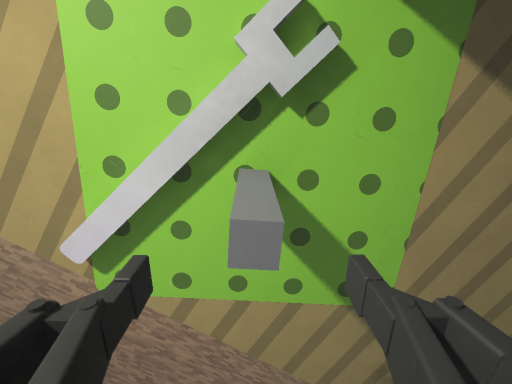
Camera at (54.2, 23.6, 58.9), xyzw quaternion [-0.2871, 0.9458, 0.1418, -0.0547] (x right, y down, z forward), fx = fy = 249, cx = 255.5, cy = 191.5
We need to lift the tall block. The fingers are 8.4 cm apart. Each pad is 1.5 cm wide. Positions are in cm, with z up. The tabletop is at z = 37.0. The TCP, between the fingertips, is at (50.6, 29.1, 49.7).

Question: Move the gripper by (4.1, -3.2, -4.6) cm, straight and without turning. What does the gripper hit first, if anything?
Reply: Nothing

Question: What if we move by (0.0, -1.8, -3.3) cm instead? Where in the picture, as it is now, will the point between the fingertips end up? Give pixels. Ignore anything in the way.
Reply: (268, 211)

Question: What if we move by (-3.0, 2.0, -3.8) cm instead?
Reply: (271, 281)

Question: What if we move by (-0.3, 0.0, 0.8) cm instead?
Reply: (256, 287)

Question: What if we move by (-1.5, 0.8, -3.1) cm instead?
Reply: (263, 262)

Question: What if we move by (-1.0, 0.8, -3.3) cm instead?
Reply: (256, 255)

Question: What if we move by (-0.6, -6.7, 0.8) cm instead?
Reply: (372, 154)

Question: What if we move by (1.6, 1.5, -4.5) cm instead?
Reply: (214, 232)

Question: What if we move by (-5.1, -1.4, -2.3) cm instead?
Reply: (341, 272)
